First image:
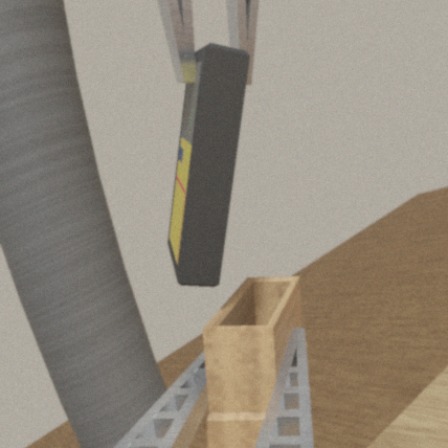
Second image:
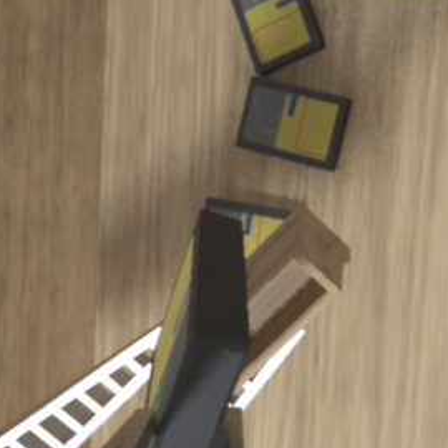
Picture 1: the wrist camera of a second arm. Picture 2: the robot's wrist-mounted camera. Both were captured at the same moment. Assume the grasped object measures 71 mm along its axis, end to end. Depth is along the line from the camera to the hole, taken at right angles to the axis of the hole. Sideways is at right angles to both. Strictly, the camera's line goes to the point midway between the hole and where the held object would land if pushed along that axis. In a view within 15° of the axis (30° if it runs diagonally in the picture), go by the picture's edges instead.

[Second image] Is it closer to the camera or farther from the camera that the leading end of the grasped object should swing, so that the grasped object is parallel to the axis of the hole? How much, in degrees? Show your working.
If it were straight, the grasped object would be seen about 23° from end-on
It's seen about 27° from end-on
Its tail end leans 27 - 23 = 4° farther from the camera, so its leading end points closer to the camera
=> Farther, 4°

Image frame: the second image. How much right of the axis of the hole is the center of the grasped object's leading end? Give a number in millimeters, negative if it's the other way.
-20.6

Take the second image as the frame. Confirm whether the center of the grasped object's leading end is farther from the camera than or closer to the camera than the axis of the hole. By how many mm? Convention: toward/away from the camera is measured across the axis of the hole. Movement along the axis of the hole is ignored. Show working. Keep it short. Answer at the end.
The second image: leading end at (196, 287), hole at (253, 331)
The first image: leading end at (190, 265), hole at (258, 298)
Let g be the gap along the axis, d the offset away from the second image's camera, and s the offset to the right in the second image
s ≈ -20.6 mm
In the second image it looks -7.5 mm out along the axis: 0.4 g + 0.91 d + 0.09 s = -7.5
In the first image it looks 13.2 mm out along the axis: 0.96 g - 0.28 d + 0.04 s = 13.2
Solving: g = 11.3 mm, d = -11.2 mm
=> Closer, 11.2 mm

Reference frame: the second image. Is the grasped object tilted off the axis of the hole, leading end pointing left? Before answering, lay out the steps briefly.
Leading end at (196, 287)
50 mm back along its center line: (191, 383)
If it were straight, that would be at (157, 360)
The difference has a component of 39.6 px right
At about 4.28 px/mm, that's 39.6 / 4.28 = 9.3 mm
Its tail end leans asin(9.3 / 50) = 11° that way, so its leading end points left
=> Yes

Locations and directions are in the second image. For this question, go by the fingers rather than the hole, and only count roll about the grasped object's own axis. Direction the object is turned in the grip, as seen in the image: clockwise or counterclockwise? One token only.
clockwise

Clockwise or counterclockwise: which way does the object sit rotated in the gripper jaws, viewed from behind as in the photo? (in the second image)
Clockwise

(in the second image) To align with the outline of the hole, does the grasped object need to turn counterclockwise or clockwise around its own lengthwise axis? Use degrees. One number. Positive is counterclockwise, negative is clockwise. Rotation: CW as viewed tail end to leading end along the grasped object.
-24

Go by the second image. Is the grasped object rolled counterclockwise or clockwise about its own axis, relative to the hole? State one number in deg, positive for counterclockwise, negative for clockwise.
24
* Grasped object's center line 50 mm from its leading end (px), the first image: (208, 118)
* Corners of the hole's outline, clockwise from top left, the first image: (253, 279), (290, 278), (264, 324), (215, 324)
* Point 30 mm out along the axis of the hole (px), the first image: (253, 211)
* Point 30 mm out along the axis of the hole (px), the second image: (240, 374)
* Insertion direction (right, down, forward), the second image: [0.01, -0.32, 0.95]
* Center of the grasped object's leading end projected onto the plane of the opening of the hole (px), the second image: (202, 274)
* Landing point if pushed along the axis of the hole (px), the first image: (192, 297)

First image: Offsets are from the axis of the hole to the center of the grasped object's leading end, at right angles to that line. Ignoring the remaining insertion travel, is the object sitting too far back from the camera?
Yes.

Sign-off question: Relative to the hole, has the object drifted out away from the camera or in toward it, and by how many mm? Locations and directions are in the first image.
Out away from the camera, 9.4 mm
